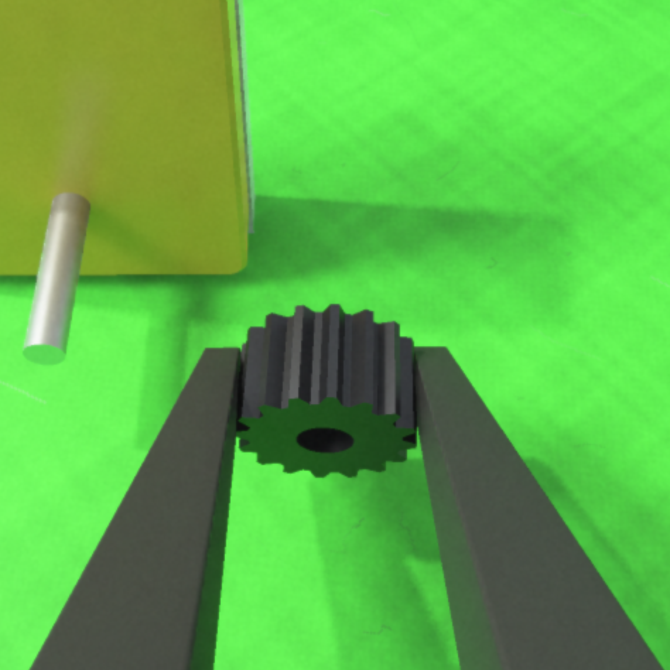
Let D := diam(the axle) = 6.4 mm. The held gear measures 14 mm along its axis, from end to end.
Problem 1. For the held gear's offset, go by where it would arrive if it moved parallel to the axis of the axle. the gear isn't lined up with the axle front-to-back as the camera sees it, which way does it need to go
back, away from the camera
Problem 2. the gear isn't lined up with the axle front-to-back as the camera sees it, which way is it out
forward, toward the camera
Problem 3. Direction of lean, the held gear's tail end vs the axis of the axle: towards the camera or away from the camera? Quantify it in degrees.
away, 1°
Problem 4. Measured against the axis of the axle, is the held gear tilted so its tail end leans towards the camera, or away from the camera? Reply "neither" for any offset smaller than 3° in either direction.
neither
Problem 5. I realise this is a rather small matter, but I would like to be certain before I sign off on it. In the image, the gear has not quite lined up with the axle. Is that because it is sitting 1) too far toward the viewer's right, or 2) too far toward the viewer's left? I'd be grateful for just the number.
1
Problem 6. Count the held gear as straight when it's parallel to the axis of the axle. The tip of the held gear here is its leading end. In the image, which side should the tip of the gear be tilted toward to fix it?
Left
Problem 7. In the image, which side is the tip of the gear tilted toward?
Right
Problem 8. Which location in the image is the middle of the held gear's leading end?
(328, 350)
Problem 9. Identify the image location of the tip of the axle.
(44, 354)
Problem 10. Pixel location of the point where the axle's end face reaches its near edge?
(42, 344)
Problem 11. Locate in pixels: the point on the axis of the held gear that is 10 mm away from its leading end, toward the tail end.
(326, 412)
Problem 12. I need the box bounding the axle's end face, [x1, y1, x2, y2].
[22, 344, 65, 365]
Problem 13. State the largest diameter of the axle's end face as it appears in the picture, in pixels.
43 px
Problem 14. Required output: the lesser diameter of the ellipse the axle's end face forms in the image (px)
21 px
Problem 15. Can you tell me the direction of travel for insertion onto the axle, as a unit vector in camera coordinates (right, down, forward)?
[-0.01, -0.79, 0.62]
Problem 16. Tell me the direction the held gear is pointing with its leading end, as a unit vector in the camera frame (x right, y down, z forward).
[0.04, -0.79, 0.61]
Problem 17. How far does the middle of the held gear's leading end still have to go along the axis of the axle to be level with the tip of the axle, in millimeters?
2.6 mm
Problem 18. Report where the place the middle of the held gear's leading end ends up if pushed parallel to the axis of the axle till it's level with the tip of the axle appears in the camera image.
(328, 335)
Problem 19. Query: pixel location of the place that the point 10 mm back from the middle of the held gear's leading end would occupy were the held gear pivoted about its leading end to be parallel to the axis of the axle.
(329, 412)
